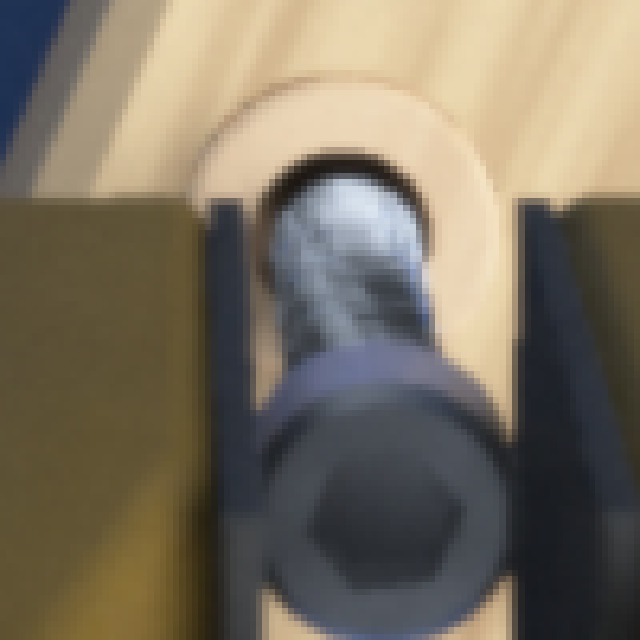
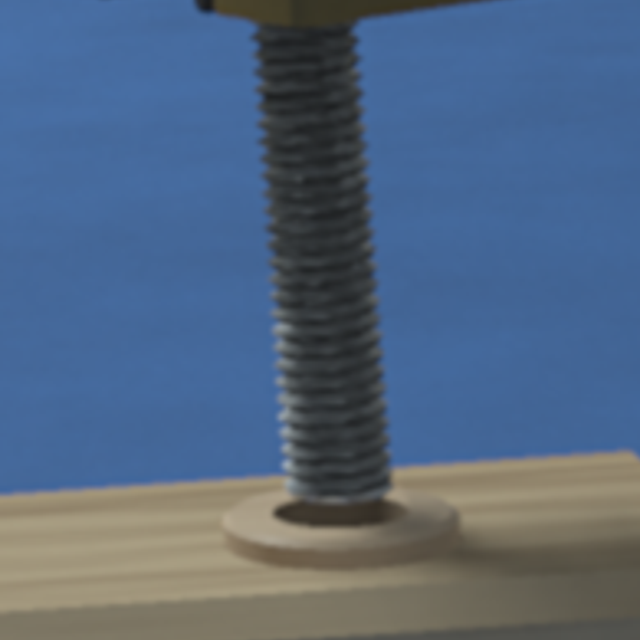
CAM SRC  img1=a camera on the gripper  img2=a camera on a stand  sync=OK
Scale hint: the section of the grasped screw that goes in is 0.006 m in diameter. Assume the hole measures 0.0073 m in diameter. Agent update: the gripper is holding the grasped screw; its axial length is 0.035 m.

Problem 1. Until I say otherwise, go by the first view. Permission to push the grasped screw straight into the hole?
Yes. It's lined up and straight, so guide it straight in.
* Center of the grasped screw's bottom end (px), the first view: [344, 249]
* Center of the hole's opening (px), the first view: [341, 237]
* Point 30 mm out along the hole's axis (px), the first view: [371, 462]
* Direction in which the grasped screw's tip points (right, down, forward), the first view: [-0.05, -0.24, 0.97]
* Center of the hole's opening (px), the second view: [339, 511]
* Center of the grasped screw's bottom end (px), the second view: [339, 491]
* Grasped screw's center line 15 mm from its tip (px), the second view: [319, 227]
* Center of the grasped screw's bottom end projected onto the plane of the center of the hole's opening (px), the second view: [341, 510]
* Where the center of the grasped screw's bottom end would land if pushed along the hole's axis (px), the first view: [343, 241]
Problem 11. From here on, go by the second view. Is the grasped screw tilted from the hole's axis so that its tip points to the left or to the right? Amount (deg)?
Right, 0.1°
